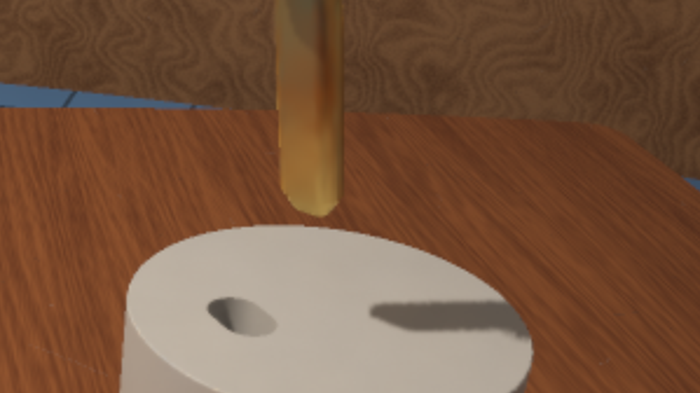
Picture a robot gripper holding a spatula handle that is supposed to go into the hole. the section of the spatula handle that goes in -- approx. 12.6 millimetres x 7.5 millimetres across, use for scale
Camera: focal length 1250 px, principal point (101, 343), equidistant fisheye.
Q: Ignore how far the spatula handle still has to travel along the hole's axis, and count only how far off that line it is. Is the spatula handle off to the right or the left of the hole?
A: It's off to the right.
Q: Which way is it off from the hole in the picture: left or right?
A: Right
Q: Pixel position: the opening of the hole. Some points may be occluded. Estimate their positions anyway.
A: (242, 316)
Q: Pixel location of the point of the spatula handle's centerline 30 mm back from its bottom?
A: (310, 63)
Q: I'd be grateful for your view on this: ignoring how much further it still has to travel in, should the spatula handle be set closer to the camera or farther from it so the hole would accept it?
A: farther
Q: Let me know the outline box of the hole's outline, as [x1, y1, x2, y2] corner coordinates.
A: [207, 297, 277, 336]
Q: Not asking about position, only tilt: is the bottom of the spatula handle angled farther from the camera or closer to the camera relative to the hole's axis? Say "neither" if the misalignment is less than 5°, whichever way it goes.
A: Farther
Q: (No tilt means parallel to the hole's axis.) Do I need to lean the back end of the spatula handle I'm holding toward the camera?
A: No.
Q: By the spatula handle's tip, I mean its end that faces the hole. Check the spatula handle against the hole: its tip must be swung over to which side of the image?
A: Left
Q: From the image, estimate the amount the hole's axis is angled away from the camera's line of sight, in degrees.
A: 62°
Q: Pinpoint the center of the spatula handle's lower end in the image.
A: (312, 207)
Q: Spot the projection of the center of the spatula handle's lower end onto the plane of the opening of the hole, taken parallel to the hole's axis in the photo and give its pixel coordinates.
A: (294, 328)
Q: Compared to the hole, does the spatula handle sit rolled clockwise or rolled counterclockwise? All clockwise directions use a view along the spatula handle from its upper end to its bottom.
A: Counterclockwise
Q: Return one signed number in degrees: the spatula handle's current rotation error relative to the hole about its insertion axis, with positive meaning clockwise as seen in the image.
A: -23
